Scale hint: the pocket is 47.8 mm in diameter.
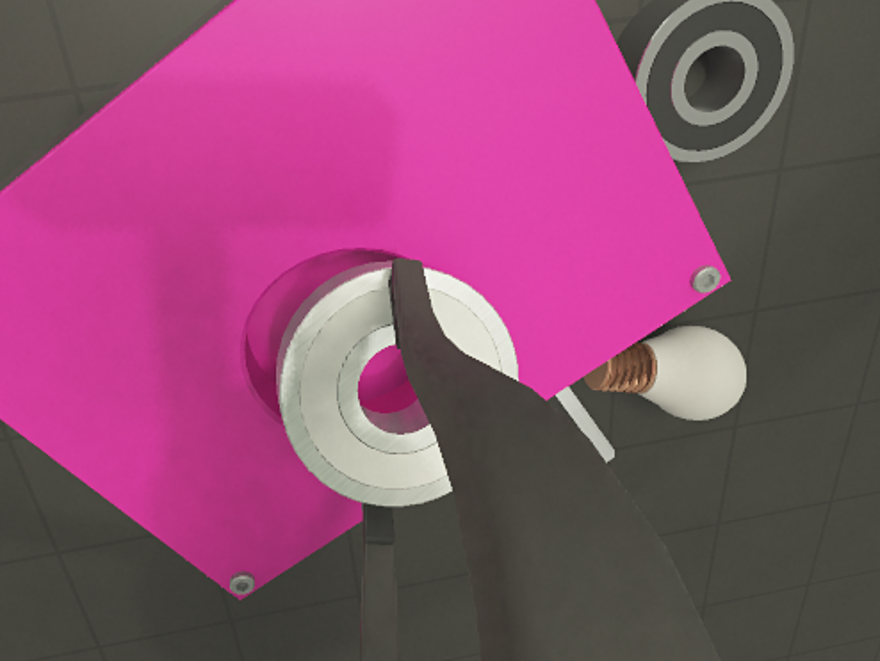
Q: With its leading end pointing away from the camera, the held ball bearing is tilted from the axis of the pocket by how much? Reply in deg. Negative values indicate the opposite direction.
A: 18

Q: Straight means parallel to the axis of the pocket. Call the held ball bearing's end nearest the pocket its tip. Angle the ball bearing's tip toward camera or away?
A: toward

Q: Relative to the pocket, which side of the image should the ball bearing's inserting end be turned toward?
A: Right
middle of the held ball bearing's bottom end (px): x=387, y=372
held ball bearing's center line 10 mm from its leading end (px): x=398, y=383
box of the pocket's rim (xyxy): [244, 252, 457, 438]
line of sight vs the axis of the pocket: 32°
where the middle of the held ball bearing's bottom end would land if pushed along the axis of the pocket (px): x=380, y=349
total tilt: 19°
